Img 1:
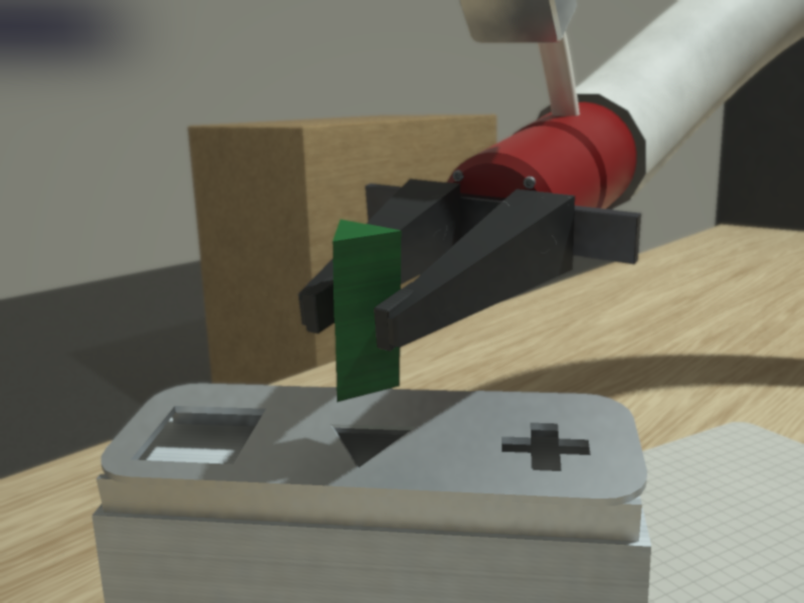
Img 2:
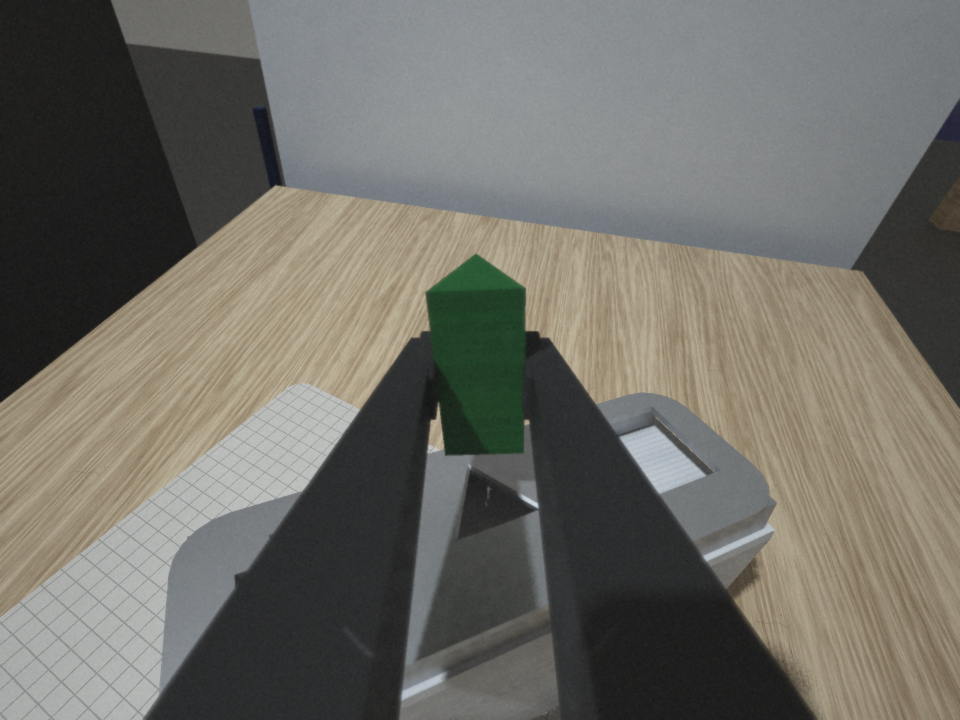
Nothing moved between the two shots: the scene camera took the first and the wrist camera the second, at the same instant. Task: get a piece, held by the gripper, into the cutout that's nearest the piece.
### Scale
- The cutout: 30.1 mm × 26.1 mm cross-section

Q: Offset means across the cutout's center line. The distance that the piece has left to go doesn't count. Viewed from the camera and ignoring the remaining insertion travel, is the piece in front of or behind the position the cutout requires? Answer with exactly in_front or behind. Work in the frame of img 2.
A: behind

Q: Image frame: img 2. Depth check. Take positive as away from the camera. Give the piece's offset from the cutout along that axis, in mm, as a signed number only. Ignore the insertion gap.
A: +5

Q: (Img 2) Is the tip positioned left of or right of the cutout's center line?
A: left

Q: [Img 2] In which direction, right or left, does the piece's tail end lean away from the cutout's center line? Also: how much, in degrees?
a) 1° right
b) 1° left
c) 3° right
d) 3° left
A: d

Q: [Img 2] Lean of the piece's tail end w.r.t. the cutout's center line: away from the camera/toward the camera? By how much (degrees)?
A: toward, 1°

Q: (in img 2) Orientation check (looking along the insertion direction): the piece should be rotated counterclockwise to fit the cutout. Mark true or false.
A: True

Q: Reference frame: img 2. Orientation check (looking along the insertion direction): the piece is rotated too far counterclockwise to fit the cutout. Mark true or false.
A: False
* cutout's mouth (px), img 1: (367, 439)
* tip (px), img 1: (360, 385)
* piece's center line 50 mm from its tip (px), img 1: (358, 251)
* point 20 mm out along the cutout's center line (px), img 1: (364, 391)
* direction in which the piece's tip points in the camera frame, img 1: [-0.01, 0.92, 0.38]
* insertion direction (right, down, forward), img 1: [0.05, 0.93, 0.38]
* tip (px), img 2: (484, 438)
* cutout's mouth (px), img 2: (489, 502)
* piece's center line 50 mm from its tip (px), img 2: (477, 302)
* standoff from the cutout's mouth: 25 mm
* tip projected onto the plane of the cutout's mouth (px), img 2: (483, 491)
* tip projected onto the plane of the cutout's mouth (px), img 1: (364, 446)
